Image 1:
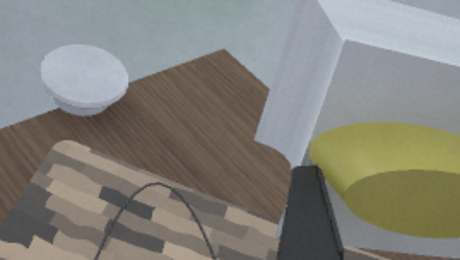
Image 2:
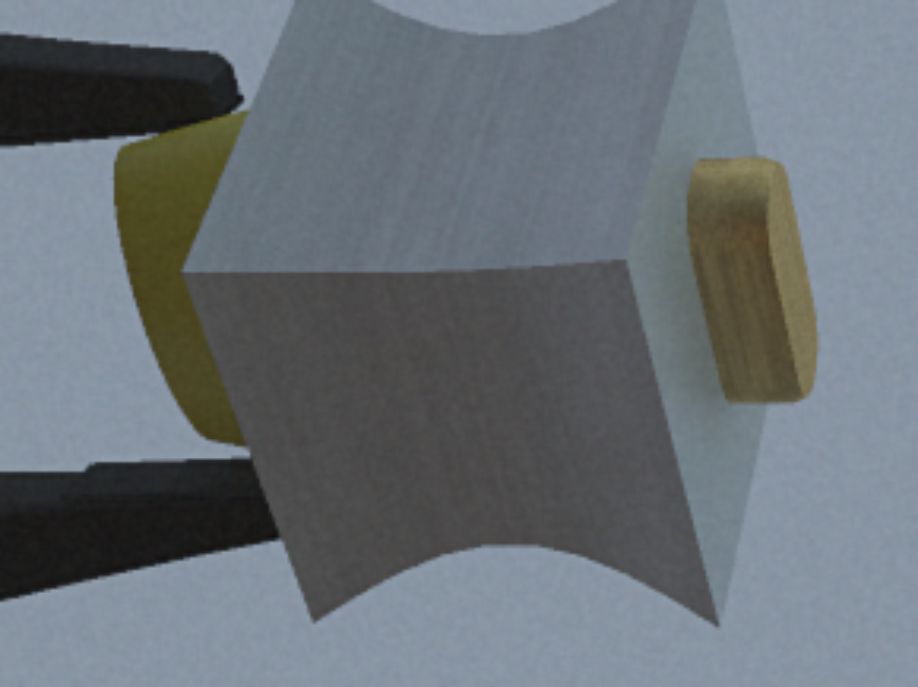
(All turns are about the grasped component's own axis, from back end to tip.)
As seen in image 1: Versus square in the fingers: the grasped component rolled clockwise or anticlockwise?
Clockwise
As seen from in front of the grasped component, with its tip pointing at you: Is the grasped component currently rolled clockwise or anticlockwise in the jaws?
Anticlockwise
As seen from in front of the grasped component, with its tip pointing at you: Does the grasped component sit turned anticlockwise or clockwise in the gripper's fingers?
Anticlockwise
